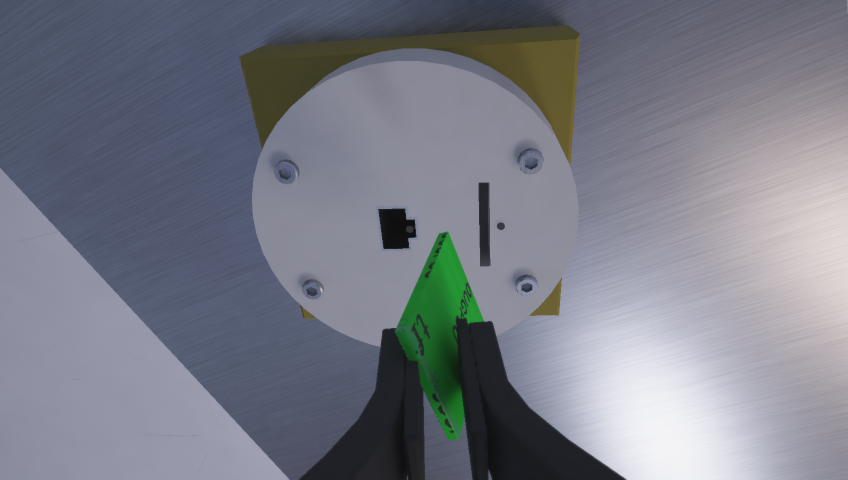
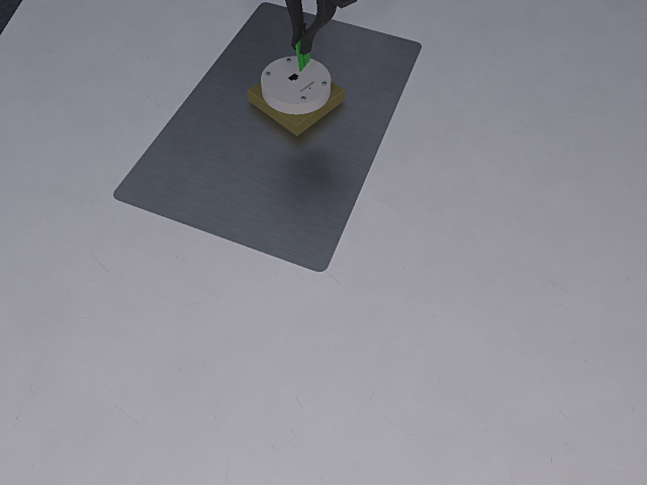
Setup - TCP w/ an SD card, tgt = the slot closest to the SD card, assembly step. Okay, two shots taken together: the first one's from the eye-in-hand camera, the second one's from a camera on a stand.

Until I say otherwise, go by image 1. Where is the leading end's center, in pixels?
(463, 279)

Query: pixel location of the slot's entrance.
(484, 226)

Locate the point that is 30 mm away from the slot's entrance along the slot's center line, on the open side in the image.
(489, 295)

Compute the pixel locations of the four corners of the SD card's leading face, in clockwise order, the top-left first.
(439, 232), (448, 230), (485, 322), (476, 323)

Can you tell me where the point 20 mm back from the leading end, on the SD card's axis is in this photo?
(443, 340)

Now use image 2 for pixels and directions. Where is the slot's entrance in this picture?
(307, 86)

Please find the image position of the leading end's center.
(304, 66)

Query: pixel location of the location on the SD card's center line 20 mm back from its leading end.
(302, 49)

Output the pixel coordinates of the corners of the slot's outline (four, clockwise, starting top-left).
(299, 91), (313, 80), (315, 82), (301, 92)

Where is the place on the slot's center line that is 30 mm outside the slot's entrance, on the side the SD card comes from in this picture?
(307, 65)

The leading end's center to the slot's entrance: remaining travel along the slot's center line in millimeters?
25.6 mm

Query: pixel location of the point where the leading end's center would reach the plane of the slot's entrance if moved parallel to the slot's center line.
(304, 83)

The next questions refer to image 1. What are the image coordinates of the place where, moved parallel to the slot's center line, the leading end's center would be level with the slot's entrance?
(463, 223)

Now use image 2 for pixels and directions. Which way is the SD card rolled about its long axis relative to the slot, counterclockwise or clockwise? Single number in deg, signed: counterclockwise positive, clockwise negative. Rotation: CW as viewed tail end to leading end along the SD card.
18

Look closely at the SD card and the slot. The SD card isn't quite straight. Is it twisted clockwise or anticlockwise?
anticlockwise

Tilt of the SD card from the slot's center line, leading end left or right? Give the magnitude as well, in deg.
7° right

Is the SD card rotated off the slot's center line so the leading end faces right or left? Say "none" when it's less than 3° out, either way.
Right

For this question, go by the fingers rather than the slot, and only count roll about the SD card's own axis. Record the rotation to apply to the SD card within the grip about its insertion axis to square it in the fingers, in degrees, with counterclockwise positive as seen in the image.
-17°

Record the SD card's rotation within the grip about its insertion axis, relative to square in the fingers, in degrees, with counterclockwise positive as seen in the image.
+17°

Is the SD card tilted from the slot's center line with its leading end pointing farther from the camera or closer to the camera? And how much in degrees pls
7° closer

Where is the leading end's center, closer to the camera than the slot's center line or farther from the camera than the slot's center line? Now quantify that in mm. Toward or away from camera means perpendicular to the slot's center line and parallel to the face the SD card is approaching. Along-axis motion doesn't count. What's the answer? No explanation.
4.5 mm farther

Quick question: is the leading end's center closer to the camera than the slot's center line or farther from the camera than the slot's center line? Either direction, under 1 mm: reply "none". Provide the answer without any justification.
Farther
